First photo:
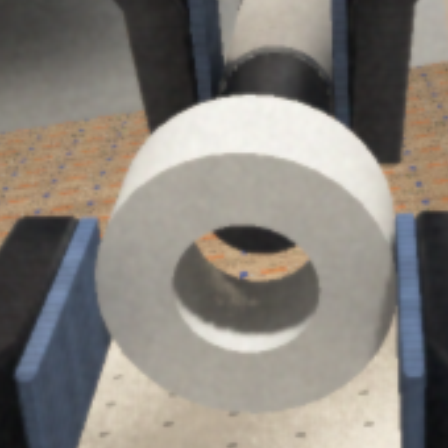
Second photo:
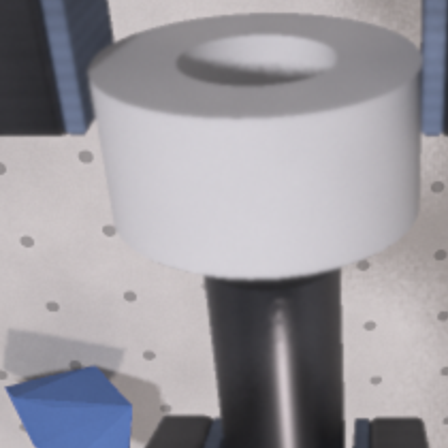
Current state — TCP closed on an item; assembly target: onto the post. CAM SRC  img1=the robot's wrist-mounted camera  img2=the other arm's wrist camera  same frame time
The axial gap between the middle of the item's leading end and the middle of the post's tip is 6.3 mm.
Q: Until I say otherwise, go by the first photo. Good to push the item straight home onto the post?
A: Yes. It's lined up and straight, so guide it straight on.
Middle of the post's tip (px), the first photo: (260, 200)
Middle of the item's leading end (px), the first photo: (256, 222)
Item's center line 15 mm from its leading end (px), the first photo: (247, 283)
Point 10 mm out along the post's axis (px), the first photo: (254, 236)
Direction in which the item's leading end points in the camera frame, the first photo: [0.03, -0.48, 0.88]
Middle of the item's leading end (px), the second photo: (267, 207)
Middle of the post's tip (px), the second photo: (271, 257)
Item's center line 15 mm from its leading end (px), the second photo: (258, 74)
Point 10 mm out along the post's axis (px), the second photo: (265, 176)
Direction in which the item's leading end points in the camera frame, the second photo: [0.01, 0.79, 0.61]
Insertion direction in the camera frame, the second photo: [0.01, 0.79, 0.61]
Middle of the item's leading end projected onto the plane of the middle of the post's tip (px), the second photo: (271, 257)
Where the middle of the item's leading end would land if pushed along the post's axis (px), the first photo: (260, 200)
